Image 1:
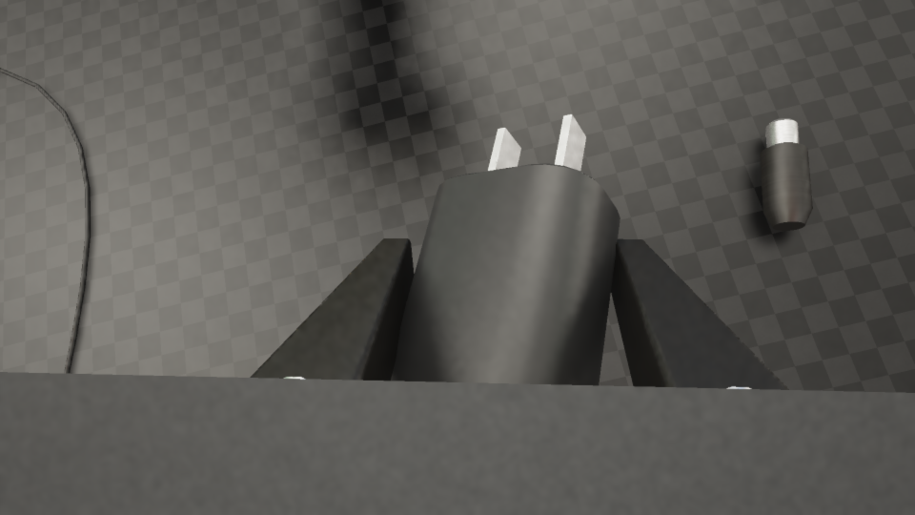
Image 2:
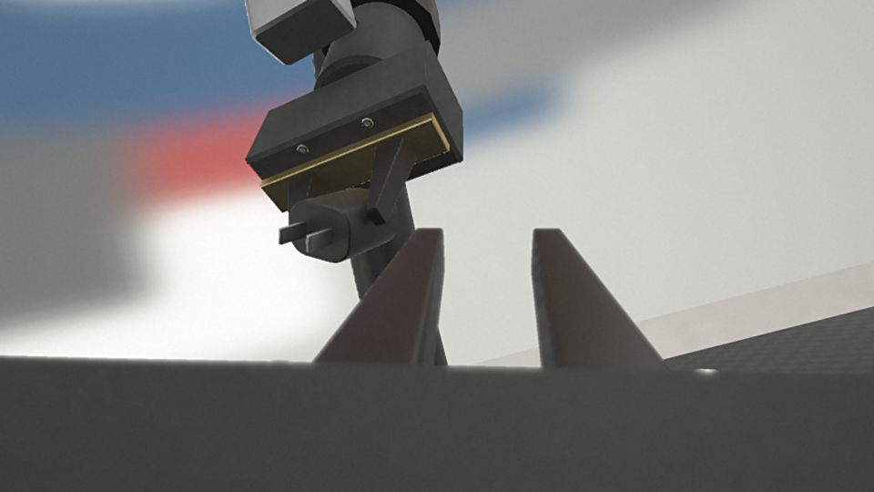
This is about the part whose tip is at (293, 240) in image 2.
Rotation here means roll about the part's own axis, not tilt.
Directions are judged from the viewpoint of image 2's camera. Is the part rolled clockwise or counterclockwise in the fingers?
clockwise

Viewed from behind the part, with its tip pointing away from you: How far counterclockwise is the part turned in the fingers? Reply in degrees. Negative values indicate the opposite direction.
+28

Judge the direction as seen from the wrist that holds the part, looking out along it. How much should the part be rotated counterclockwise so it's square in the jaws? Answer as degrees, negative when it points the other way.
-28

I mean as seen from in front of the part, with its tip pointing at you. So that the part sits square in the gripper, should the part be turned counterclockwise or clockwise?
counterclockwise
